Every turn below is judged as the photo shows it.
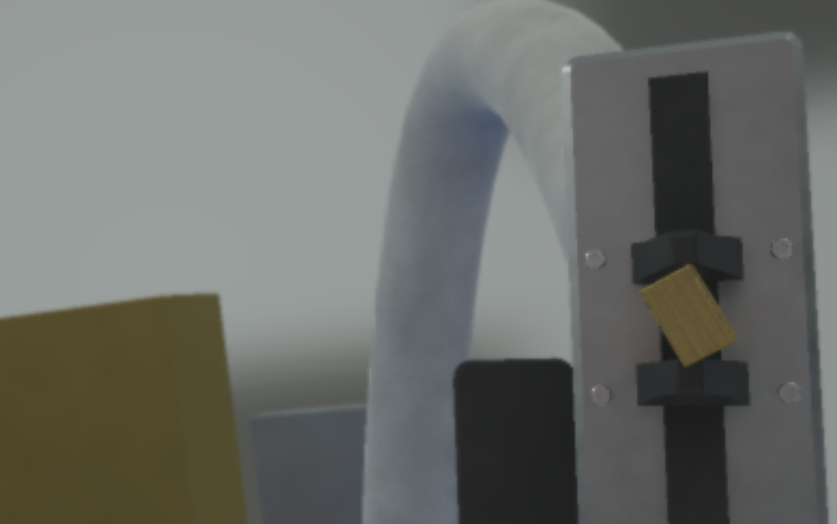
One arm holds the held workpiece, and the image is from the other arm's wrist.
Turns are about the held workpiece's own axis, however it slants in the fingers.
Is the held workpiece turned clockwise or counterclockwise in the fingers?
Counterclockwise
